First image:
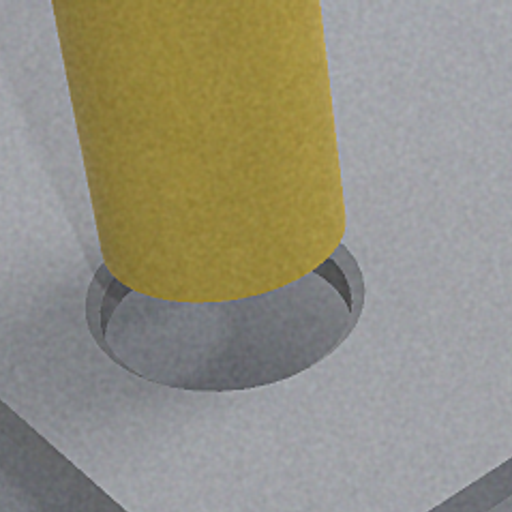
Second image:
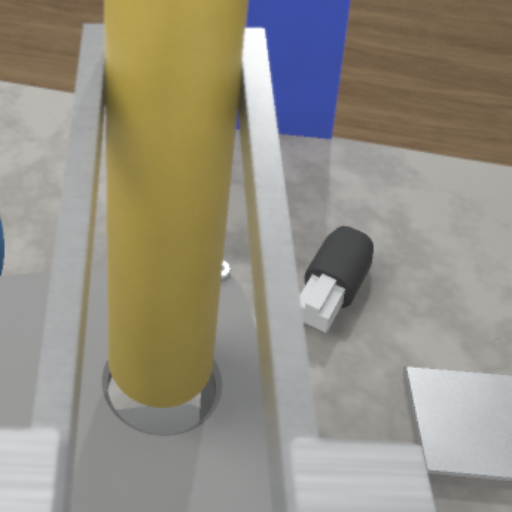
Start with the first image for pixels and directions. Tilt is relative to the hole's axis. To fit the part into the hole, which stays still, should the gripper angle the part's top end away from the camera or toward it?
Angle the top end 6.6 degrees toward the camera.

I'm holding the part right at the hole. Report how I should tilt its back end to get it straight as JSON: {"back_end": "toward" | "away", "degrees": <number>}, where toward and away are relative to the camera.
{"back_end": "toward", "degrees": 6.6}

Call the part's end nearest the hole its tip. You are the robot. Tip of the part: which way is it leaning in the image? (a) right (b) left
a

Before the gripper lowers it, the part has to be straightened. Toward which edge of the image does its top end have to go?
Right
